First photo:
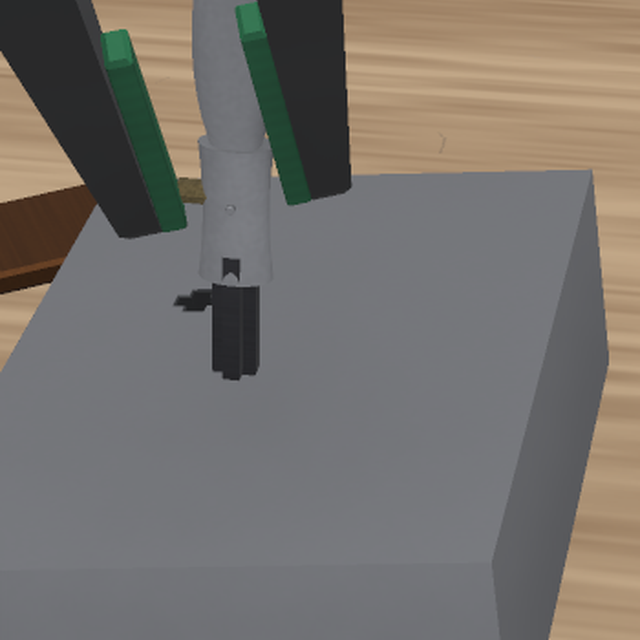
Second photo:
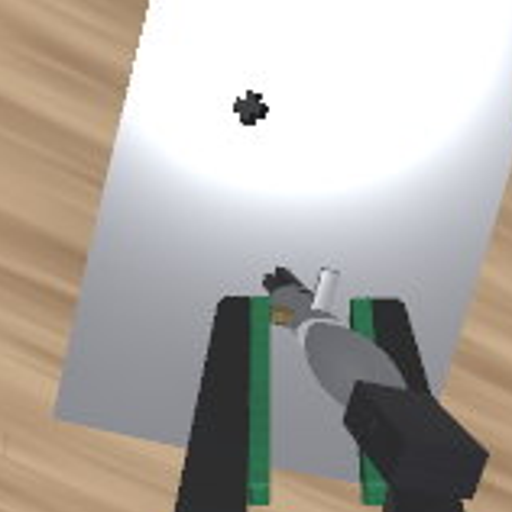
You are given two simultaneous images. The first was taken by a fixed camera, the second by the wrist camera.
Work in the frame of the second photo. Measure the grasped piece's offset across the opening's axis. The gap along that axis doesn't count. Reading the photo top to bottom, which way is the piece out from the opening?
Toward the bottom
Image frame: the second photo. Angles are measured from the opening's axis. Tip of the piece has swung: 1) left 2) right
1
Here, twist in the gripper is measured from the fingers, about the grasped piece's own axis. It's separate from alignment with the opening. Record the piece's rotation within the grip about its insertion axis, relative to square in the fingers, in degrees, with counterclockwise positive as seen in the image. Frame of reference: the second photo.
-16°
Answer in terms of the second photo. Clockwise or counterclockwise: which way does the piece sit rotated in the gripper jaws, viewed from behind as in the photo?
Clockwise
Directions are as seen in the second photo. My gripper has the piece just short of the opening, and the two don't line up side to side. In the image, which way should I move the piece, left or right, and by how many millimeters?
Left, 3.5 mm
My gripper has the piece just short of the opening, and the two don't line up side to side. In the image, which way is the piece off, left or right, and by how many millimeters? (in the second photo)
Right, 3.5 mm
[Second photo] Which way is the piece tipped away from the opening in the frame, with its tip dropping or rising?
rising
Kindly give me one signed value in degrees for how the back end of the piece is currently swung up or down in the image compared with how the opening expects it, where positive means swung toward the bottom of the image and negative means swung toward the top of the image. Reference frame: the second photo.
+2°
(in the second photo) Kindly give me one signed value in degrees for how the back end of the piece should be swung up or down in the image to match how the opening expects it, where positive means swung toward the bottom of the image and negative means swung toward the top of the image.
-2°
